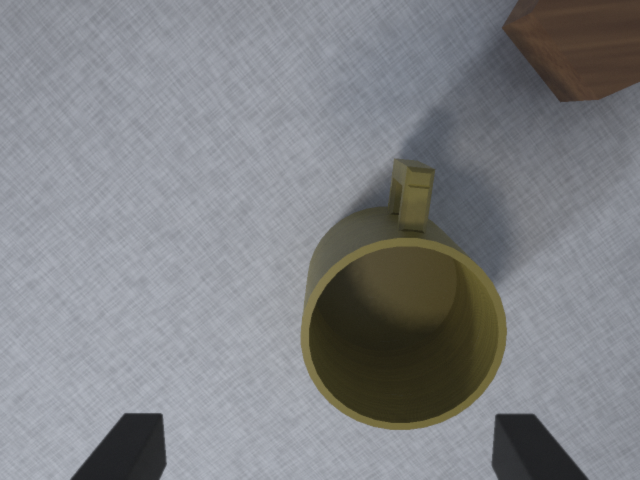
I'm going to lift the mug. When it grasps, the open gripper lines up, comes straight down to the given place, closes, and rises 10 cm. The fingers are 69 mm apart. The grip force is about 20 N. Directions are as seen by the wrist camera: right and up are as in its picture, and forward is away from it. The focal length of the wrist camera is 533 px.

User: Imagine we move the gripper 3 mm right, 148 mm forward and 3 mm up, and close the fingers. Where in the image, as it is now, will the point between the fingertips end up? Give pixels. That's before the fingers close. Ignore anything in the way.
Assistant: (329, 320)

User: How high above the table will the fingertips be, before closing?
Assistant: 47 mm

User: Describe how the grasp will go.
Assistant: It's held firmly, and lifts cleanly.

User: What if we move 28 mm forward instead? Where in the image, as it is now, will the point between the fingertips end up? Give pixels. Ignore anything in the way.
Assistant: (326, 400)

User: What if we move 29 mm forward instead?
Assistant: (326, 399)

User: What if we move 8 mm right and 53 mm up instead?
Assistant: (366, 188)

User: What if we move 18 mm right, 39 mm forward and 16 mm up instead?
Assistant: (389, 331)

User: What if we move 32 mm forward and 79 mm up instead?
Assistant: (325, 103)

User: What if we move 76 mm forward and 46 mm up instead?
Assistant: (324, 229)
